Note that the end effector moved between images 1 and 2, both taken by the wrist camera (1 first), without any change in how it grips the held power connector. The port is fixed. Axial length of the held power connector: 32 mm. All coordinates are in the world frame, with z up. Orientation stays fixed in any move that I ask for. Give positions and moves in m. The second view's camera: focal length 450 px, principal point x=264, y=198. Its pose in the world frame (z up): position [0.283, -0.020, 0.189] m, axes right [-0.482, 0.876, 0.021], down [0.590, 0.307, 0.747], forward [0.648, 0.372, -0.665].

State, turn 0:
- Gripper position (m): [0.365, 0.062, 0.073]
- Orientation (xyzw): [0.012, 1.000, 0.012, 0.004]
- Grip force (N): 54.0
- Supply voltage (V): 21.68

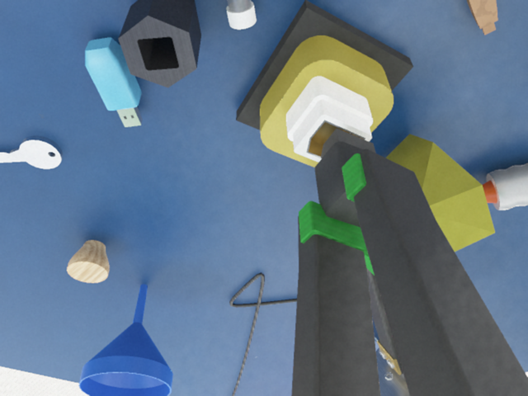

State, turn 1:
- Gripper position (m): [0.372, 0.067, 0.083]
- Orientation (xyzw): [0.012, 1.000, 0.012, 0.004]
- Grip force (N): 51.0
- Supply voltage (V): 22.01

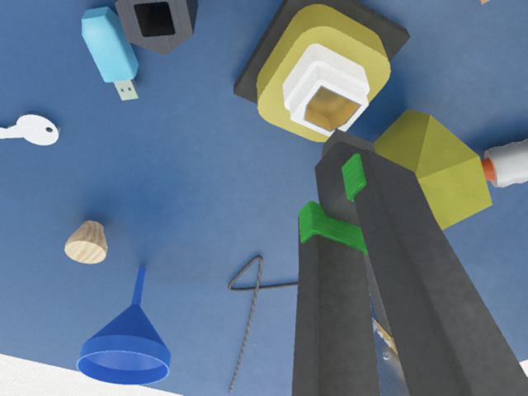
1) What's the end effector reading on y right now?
0.067
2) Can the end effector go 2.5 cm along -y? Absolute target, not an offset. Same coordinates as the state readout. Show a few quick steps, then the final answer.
Now at [0.372, 0.067, 0.083]
Move by [0.000, -0.025, 0.000]
x: 0.372 + 0.000 = 0.372
y: 0.067 - 0.025 = 0.042
z: 0.083 + 0.000 = 0.083
Answer: [0.372, 0.042, 0.083]
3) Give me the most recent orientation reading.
[0.012, 1.000, 0.012, 0.004]
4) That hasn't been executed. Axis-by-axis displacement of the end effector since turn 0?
[0.007, 0.005, 0.010]
